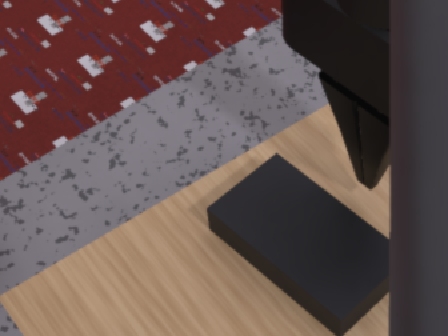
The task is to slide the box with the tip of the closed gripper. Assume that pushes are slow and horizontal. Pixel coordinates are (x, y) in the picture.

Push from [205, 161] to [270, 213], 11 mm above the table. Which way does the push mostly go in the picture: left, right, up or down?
right

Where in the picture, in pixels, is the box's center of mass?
[306, 241]

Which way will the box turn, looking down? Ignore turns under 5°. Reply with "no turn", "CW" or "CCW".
no turn
